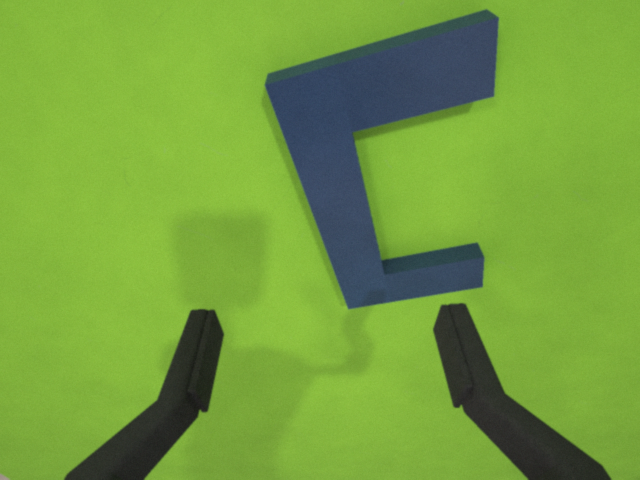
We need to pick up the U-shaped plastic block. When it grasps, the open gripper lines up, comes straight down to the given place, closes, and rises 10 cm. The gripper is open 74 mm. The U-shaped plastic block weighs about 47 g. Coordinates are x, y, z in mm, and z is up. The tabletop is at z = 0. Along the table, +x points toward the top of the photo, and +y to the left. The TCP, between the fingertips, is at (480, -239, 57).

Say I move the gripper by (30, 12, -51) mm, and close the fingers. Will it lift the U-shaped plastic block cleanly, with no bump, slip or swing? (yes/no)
yes

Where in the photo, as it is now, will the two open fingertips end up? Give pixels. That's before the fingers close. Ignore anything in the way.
(200, 166) and (392, 160)

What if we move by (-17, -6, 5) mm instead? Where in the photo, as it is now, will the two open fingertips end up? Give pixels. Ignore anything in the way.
(242, 358) and (445, 354)

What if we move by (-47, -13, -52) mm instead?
(279, 288) and (418, 285)

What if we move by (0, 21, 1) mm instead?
(158, 324) and (375, 319)

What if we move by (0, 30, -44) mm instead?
(170, 234) and (342, 229)
